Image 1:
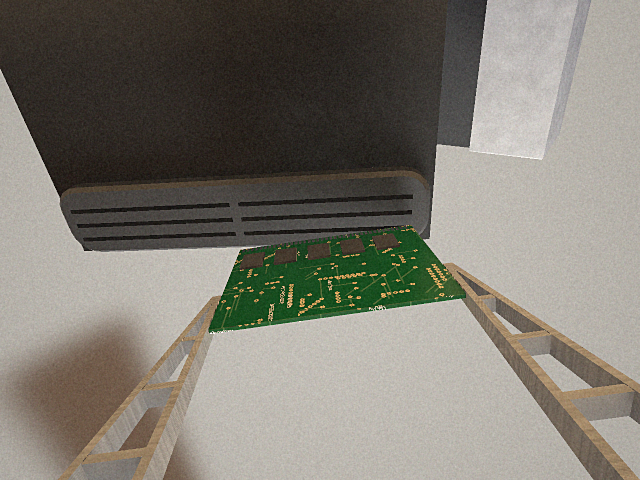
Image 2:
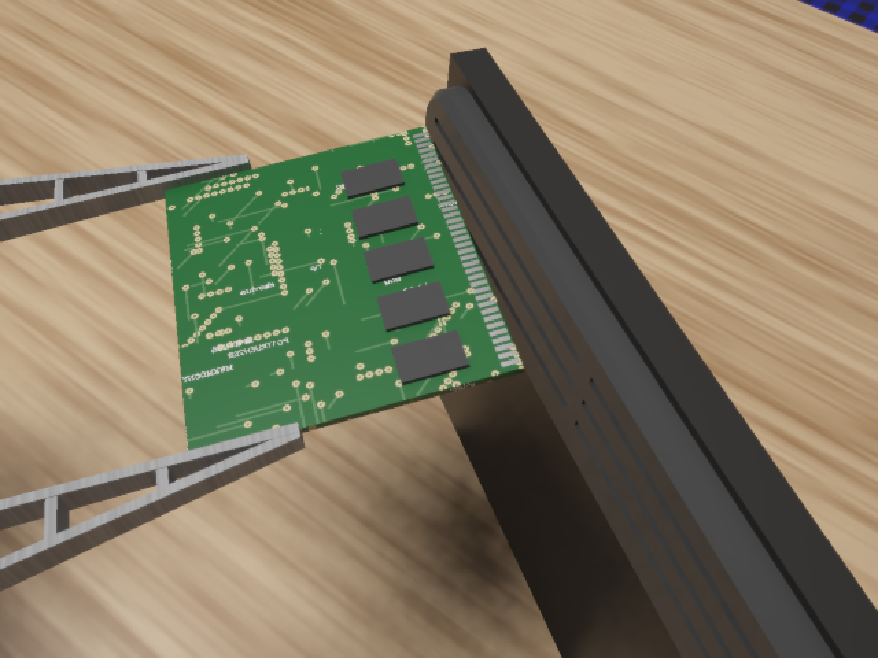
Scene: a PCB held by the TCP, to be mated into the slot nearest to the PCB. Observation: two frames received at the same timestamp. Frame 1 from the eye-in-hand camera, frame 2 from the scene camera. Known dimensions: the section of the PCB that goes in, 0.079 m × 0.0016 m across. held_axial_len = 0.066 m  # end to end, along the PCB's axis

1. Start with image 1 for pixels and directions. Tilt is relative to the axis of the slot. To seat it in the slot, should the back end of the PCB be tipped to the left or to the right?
left
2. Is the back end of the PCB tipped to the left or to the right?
right
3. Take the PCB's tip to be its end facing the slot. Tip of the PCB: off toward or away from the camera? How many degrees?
Away, 10°
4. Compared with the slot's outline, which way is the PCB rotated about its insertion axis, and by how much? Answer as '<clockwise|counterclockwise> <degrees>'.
counterclockwise 4
